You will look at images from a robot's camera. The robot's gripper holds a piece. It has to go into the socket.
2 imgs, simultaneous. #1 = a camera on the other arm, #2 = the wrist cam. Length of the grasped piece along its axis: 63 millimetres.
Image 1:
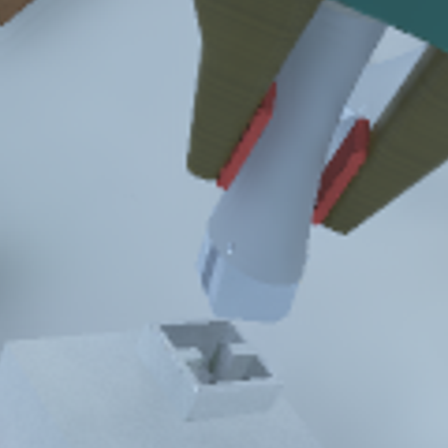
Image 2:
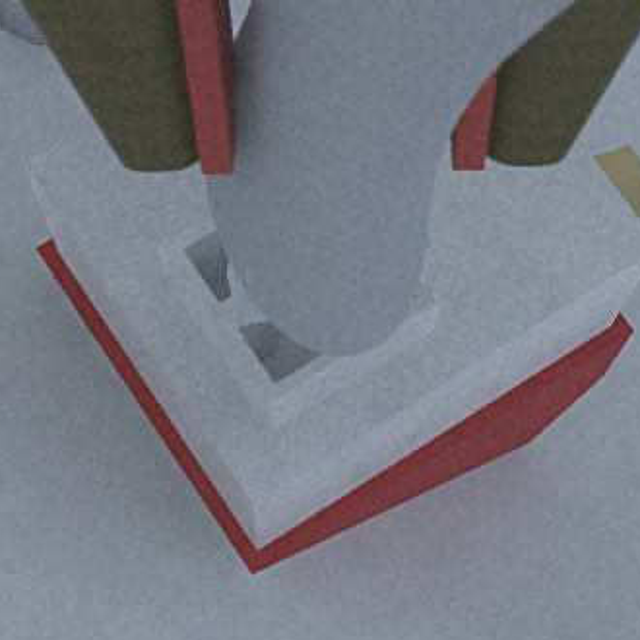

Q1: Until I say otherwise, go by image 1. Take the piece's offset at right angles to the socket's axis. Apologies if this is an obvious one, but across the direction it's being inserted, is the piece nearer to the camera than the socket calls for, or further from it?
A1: further

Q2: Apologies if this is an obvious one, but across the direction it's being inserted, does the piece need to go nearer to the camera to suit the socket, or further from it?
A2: nearer
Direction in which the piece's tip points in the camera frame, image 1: [-0.32, 0.79, 0.52]

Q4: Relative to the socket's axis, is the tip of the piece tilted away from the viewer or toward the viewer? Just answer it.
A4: Toward

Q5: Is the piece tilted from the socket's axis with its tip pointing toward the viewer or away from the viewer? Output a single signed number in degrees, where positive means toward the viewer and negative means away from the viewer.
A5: 4
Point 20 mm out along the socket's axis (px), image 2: (301, 169)
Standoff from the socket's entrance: 10.5 mm
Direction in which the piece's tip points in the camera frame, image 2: [-0.12, 0.11, 0.99]
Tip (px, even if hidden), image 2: (298, 244)
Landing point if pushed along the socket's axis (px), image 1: (217, 345)
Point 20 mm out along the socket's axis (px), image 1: (254, 269)
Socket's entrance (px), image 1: (215, 351)
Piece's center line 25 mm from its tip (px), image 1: (274, 186)

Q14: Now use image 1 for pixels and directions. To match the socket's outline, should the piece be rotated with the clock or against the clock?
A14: against

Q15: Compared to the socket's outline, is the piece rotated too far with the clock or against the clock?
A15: with

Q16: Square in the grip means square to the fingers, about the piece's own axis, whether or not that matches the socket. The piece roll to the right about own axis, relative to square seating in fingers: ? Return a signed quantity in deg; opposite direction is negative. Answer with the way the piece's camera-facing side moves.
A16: 13
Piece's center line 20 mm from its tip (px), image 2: (326, 145)
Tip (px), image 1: (237, 303)
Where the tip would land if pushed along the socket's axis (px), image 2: (297, 292)
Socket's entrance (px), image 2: (299, 272)

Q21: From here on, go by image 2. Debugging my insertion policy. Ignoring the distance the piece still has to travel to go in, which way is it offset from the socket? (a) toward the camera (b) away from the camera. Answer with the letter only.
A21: a

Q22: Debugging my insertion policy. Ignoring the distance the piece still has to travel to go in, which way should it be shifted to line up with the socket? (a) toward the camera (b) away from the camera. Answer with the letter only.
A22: b
